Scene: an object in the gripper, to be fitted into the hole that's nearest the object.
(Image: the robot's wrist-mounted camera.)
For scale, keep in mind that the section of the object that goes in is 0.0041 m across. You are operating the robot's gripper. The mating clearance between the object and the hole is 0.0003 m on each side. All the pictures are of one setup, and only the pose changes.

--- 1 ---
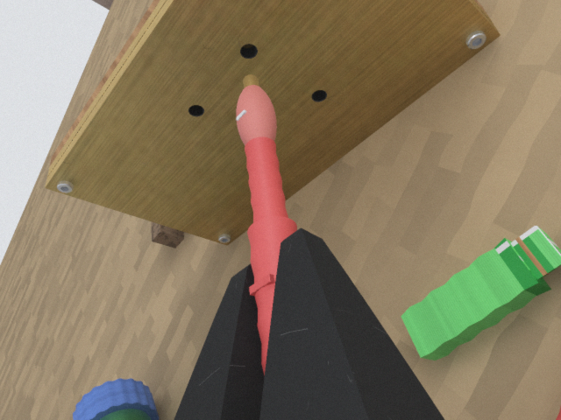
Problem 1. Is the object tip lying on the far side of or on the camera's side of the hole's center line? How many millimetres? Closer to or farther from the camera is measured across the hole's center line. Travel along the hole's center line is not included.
1.2 mm to the camera's side

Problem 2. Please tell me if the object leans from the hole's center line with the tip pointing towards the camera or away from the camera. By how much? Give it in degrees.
0°

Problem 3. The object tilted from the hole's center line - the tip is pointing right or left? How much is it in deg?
1° left
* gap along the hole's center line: 14.2 mm

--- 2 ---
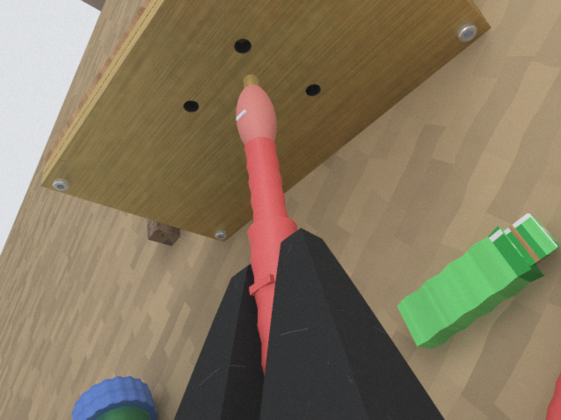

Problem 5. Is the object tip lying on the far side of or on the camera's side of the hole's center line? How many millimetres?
0.9 mm to the camera's side

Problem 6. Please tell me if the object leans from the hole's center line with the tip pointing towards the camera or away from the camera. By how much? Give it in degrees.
0°

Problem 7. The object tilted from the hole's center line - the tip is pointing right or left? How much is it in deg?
0°
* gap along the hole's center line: 16.5 mm

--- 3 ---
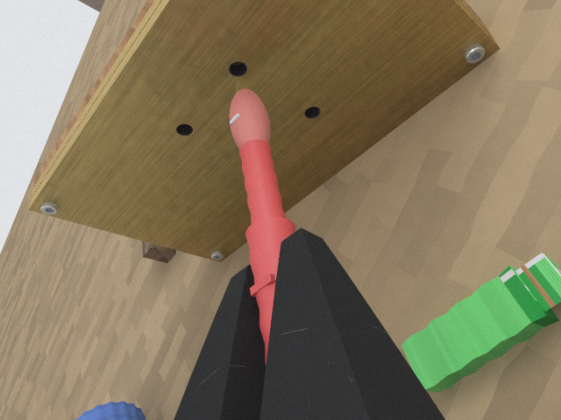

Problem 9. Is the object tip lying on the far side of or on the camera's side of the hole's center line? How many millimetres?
1.0 mm to the far side

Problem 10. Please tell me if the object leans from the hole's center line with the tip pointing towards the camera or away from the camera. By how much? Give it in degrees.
1° away

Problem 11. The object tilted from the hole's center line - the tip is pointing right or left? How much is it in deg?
2° left
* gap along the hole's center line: 5.3 mm

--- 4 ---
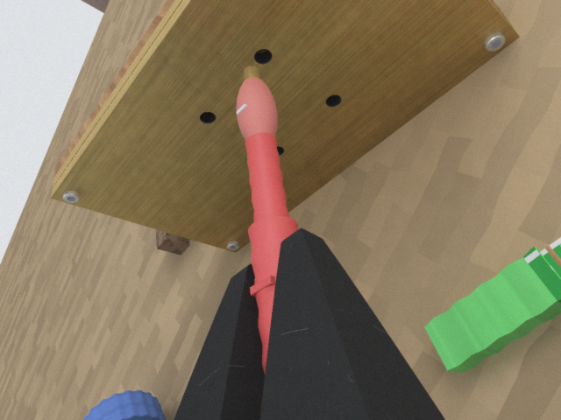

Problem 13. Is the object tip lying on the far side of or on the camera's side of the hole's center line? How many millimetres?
2.9 mm to the camera's side

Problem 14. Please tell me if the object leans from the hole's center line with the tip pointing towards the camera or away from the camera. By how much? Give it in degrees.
3° towards

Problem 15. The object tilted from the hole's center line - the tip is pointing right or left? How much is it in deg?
0°
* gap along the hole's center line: 9.1 mm

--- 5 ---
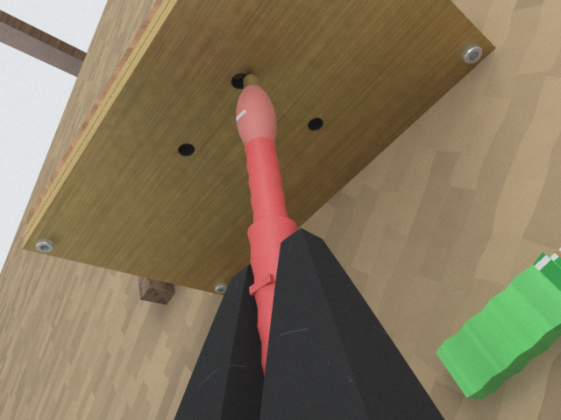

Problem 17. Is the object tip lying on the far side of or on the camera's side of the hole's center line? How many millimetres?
0.3 mm to the camera's side

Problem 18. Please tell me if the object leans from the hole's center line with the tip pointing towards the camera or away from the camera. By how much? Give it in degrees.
5° towards

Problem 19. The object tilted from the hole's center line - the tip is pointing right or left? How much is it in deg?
6° right
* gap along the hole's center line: 1.3 mm

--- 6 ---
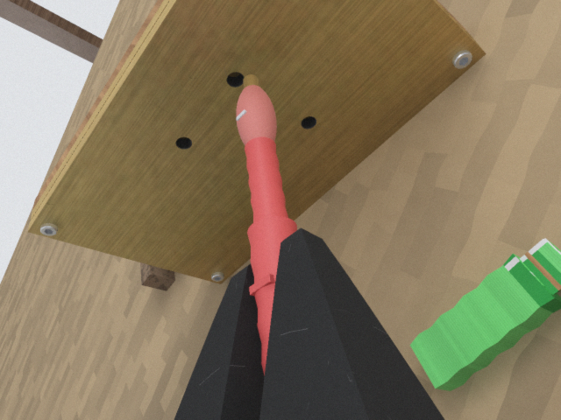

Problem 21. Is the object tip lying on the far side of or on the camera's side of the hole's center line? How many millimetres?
3.6 mm to the camera's side

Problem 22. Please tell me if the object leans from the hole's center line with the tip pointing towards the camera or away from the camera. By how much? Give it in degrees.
5° towards

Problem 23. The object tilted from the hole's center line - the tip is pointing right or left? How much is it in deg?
3° right
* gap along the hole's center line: 6.8 mm

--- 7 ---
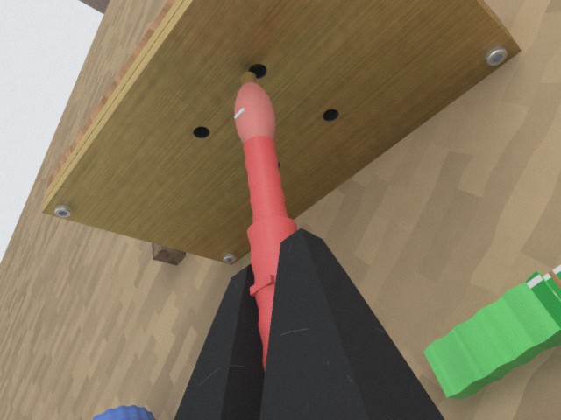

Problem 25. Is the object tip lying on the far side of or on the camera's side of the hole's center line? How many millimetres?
0.8 mm to the camera's side

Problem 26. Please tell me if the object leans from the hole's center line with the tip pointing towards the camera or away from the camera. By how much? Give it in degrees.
1° towards

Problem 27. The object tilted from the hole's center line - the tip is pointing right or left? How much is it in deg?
1° left
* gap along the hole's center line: 3.0 mm

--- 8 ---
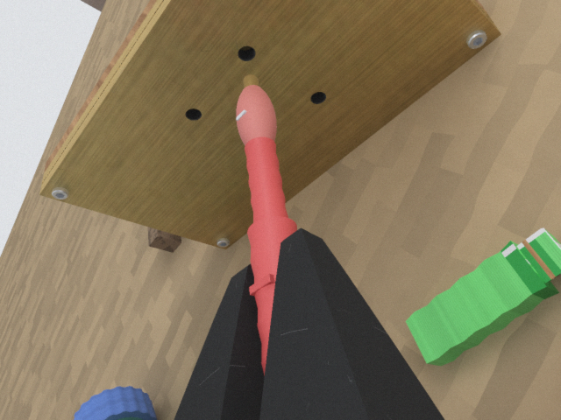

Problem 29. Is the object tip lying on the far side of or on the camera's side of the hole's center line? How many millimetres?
0.0 mm

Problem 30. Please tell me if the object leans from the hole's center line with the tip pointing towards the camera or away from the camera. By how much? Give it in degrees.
0°

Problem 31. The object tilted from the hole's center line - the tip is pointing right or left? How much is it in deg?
0°
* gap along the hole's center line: 11.5 mm
